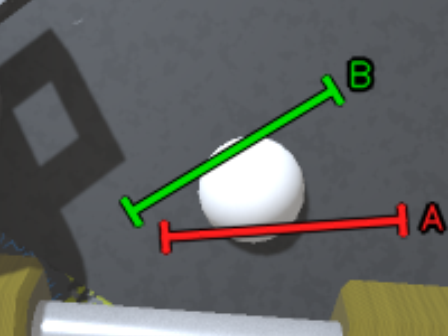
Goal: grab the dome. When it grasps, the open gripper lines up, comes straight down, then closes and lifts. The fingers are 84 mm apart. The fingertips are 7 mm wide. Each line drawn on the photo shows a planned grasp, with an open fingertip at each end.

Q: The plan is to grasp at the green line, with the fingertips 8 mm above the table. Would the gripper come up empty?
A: Yes.
